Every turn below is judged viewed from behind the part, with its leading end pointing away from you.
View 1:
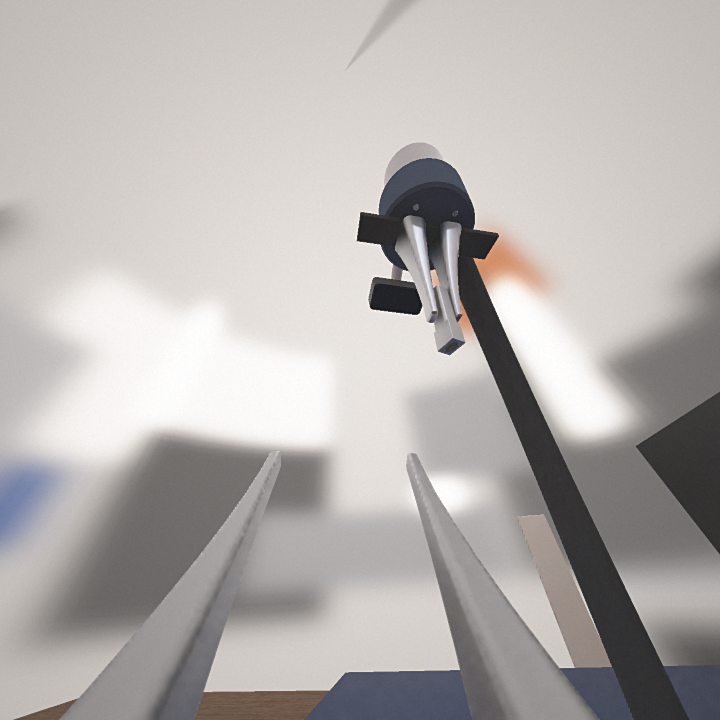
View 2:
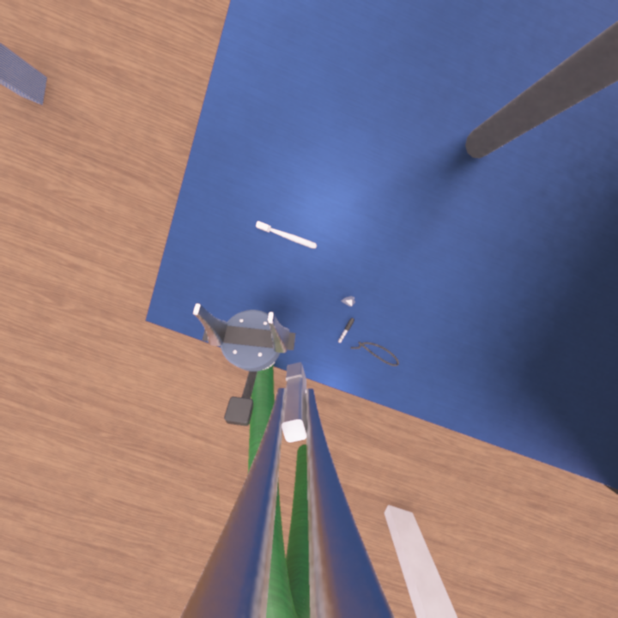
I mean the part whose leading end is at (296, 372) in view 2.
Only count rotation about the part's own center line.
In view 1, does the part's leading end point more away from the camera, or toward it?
Toward

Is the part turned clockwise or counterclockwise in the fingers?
Counterclockwise

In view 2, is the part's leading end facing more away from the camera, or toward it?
Away

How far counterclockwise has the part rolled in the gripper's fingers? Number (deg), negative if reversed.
16
